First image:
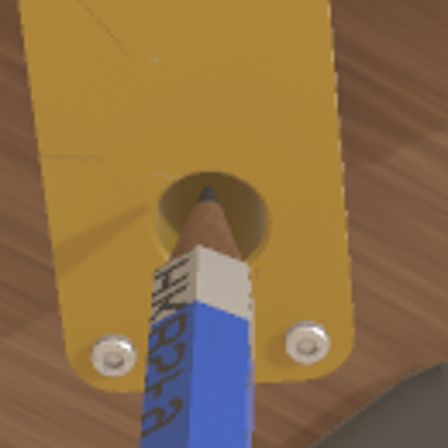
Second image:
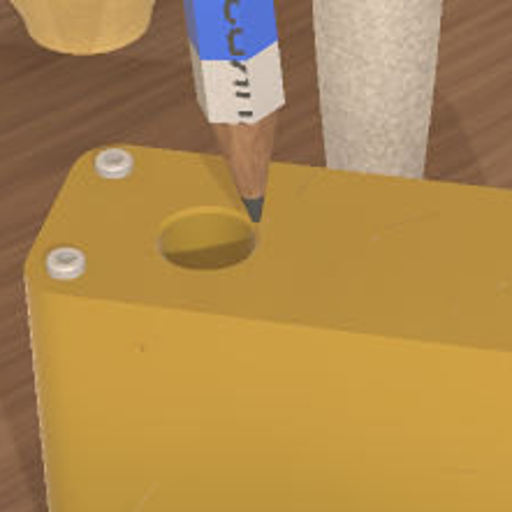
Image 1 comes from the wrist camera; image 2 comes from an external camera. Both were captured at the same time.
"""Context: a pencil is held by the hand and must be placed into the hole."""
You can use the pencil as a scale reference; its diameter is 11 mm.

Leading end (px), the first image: [208, 190]
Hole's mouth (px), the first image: [210, 224]
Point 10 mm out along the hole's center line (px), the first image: [207, 273]
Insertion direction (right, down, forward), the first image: [0.01, -0.33, 0.94]
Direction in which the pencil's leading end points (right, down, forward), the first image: [0.00, -0.41, 0.91]
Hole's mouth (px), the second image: [207, 237]
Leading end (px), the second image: [256, 220]
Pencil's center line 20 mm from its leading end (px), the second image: [238, 81]
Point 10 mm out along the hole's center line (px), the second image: [204, 172]
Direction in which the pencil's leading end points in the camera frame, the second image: [0.12, 0.72, 0.68]
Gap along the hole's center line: 4 mm
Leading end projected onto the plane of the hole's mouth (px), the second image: [256, 246]
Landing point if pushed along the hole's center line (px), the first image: [209, 171]
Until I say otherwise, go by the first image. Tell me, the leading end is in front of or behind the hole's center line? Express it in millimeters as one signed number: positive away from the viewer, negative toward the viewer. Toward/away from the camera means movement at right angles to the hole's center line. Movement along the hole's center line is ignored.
-7
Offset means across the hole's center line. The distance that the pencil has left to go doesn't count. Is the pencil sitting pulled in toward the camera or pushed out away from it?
Pulled in toward the camera, 7 mm.
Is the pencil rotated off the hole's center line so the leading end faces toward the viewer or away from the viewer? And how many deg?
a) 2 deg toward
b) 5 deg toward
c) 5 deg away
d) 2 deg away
b
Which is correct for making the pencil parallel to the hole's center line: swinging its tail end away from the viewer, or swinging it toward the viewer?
Toward
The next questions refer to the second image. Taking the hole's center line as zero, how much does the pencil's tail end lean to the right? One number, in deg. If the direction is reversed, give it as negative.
-5
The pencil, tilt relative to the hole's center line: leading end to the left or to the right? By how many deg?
Right, 5 deg
